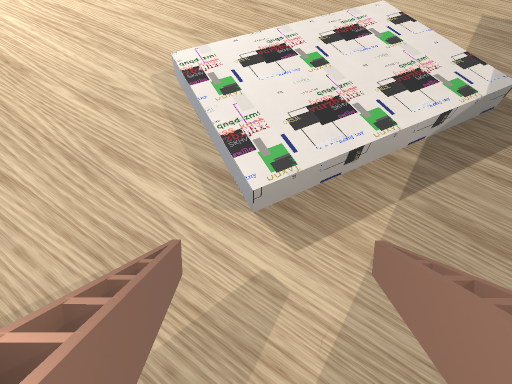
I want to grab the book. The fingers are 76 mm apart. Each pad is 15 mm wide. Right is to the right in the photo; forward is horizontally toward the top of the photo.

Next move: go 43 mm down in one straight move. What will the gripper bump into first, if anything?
The table
